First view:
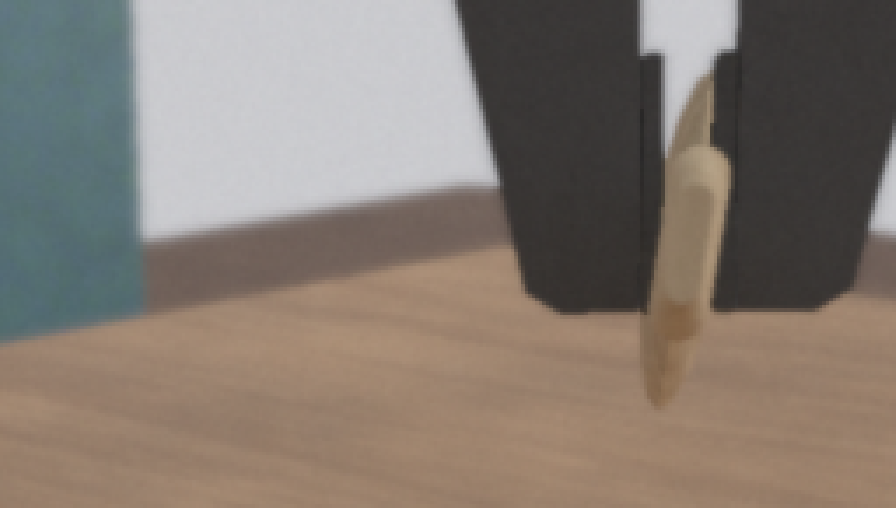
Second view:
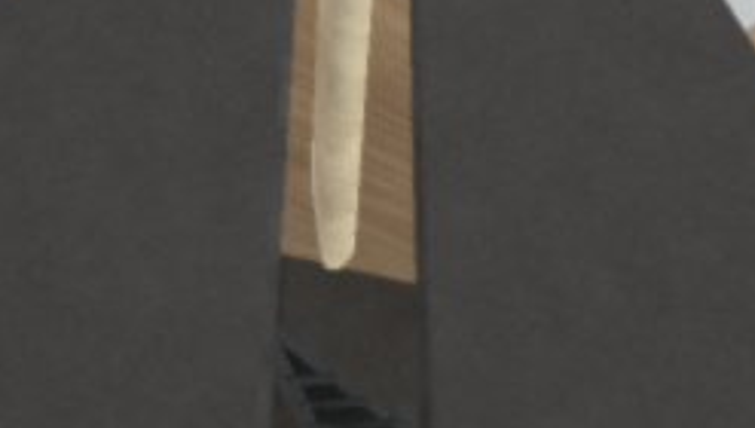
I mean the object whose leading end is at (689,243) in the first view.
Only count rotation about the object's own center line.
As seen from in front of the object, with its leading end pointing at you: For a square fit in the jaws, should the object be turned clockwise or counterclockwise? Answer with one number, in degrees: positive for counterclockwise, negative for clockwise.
8
